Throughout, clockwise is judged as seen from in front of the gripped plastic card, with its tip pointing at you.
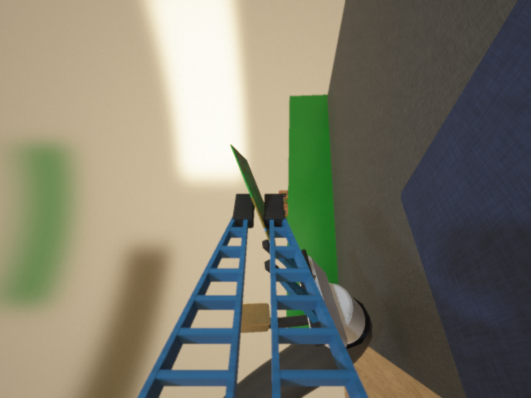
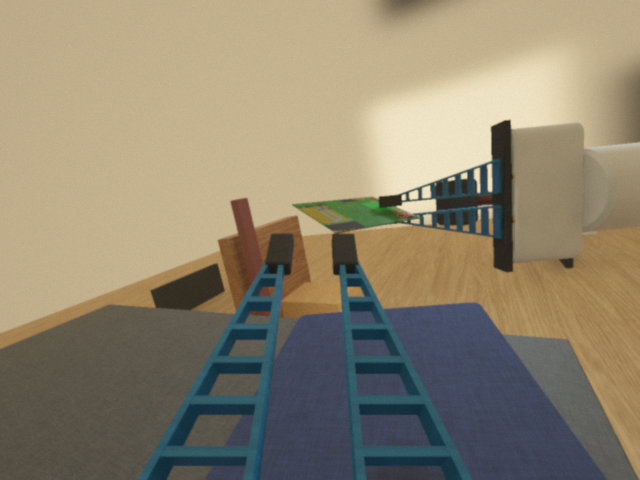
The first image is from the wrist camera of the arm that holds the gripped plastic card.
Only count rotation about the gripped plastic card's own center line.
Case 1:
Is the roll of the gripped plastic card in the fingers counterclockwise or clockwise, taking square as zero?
clockwise
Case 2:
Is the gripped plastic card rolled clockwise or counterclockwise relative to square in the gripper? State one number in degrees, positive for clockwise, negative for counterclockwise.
22
